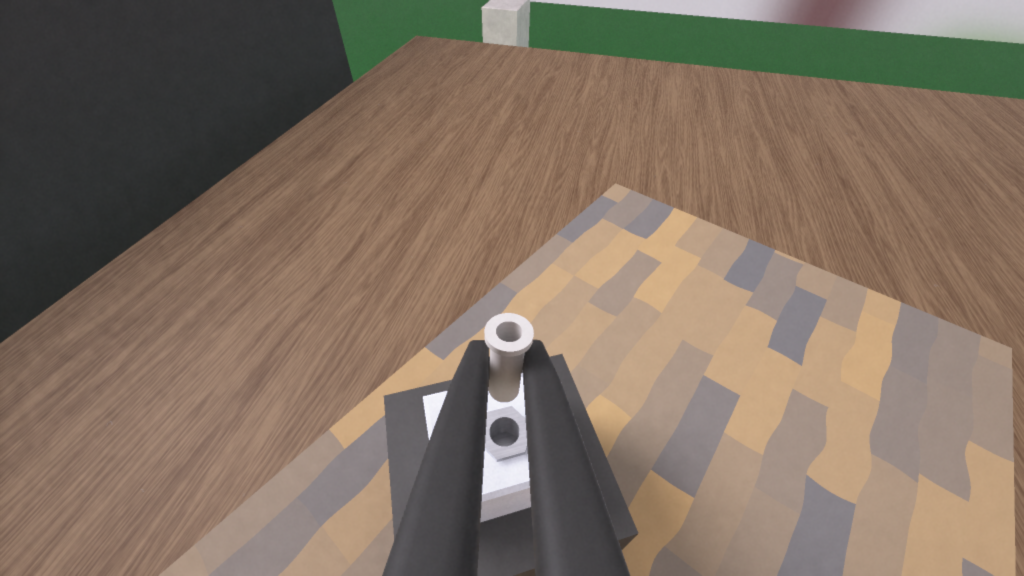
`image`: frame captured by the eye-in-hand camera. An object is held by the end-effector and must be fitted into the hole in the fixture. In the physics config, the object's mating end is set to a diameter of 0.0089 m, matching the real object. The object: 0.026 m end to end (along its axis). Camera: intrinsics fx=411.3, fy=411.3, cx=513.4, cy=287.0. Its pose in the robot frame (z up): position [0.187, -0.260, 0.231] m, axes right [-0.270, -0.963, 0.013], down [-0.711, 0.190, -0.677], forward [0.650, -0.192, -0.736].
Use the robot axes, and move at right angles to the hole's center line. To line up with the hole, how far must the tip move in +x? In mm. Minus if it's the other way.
1.6

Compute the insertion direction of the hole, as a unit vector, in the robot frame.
[0.00, 0.00, -1.00]

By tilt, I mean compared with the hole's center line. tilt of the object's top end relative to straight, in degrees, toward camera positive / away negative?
-3°

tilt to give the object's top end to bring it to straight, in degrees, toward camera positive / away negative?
+3°

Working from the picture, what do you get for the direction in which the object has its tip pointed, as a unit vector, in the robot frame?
[-0.03, 0.06, -1.00]

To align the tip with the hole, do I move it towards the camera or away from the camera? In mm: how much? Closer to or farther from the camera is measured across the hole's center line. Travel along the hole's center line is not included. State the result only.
1.6 mm away

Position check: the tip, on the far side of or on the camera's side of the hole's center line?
camera's side

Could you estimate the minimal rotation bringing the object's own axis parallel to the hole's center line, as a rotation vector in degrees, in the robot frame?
[-4, -2, 0]
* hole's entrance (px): (504, 431)
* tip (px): (504, 388)
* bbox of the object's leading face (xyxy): [488, 375, 519, 402]
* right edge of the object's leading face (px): (519, 389)
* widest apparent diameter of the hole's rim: 30 px
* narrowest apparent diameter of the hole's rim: 29 px
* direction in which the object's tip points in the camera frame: [-0.07, 0.71, 0.70]
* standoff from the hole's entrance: 32.9 mm
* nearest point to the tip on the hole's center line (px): (504, 383)
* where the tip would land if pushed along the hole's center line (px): (504, 436)
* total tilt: 4°
